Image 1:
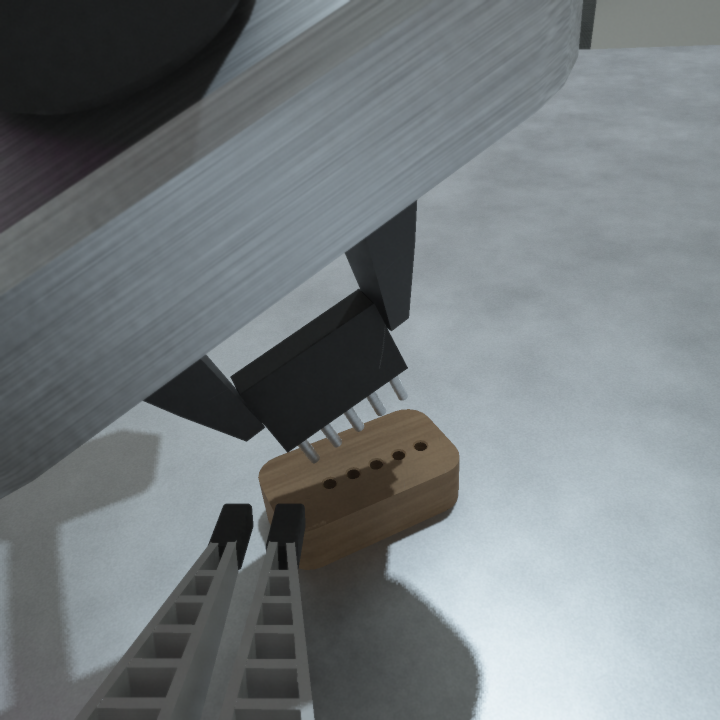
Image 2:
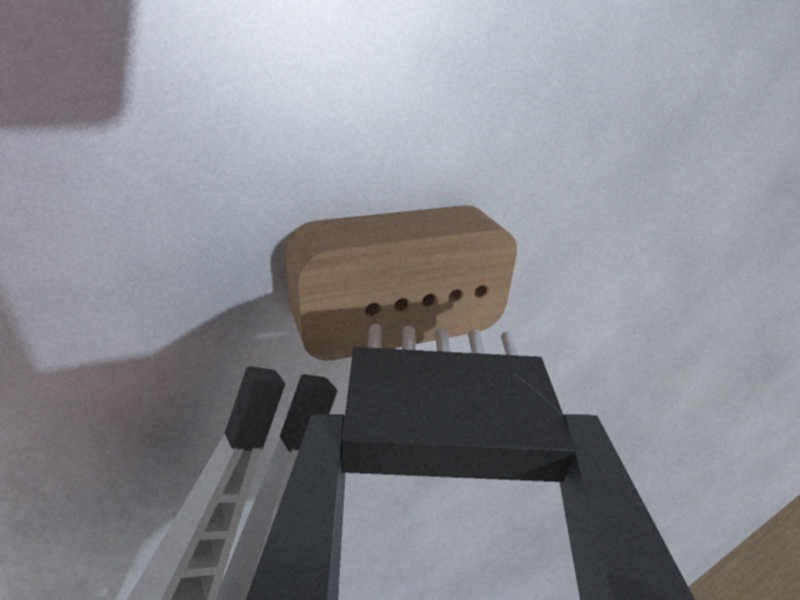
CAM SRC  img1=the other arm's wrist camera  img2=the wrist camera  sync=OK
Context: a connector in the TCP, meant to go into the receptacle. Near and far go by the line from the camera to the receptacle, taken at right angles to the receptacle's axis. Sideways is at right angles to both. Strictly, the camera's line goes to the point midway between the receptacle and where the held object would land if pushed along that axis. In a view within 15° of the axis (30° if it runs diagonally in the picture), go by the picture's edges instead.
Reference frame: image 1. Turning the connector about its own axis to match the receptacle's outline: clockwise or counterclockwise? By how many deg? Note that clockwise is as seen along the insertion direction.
Counterclockwise, 1°

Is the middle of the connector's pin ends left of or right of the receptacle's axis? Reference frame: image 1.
Left

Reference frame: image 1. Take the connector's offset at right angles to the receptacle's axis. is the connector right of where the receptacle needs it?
no

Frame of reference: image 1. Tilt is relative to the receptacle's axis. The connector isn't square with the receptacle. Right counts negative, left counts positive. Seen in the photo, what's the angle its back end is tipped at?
19°

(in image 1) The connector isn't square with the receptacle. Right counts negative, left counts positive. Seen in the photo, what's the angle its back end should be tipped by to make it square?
-19°

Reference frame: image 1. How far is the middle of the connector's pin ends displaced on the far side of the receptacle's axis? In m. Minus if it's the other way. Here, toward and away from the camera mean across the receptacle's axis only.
-0.0003

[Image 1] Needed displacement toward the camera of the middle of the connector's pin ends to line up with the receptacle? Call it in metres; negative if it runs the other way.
-0.0003

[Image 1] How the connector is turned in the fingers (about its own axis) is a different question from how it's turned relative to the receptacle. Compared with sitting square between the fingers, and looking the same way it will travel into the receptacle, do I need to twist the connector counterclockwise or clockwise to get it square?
counterclockwise

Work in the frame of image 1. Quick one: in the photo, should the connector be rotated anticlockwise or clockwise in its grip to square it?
It should be rotated anticlockwise in its grip.

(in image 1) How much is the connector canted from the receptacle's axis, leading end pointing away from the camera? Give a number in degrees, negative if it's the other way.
8

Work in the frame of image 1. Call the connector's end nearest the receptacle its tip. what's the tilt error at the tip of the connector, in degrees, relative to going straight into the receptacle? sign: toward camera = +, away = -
-8°

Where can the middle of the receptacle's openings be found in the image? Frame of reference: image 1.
(376, 463)

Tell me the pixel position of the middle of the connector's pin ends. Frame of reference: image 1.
(359, 427)

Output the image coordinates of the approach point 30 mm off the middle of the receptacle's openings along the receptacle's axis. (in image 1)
(370, 388)

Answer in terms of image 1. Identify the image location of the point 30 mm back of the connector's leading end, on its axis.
(315, 362)

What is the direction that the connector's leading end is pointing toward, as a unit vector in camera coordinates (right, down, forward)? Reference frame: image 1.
[0.39, 0.65, 0.66]

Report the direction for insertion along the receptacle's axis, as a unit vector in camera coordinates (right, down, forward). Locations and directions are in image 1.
[0.07, 0.81, 0.58]

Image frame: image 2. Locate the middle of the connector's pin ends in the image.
(441, 332)

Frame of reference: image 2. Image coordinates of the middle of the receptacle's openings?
(429, 301)

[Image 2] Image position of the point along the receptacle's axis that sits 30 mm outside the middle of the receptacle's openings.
(482, 370)

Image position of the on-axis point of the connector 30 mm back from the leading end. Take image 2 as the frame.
(452, 424)

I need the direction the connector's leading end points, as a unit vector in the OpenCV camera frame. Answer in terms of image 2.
[0.00, -0.55, 0.84]

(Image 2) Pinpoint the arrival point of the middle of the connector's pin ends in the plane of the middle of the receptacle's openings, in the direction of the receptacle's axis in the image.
(416, 298)

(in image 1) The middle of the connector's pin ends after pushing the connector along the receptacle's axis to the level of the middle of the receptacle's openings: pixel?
(363, 465)
